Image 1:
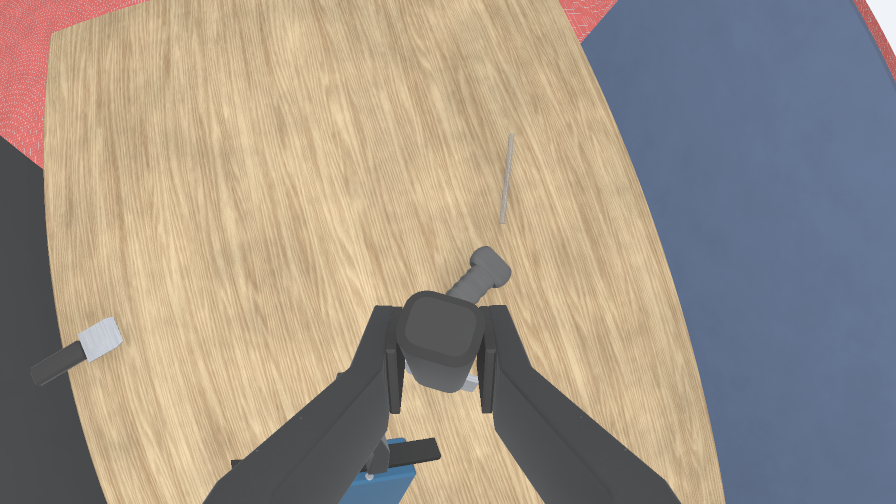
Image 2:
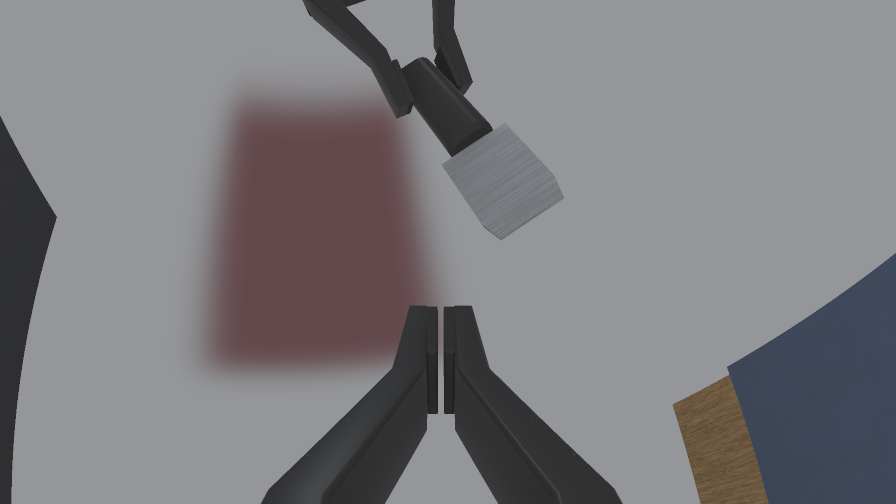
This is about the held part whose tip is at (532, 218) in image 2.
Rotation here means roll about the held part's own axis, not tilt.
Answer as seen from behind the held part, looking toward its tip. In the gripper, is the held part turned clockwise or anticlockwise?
Clockwise
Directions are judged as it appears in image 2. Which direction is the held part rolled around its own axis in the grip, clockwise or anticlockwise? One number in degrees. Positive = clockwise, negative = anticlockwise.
-17
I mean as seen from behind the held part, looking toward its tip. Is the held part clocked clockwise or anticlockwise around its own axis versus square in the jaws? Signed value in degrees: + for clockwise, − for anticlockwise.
17
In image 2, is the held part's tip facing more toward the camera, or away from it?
Toward
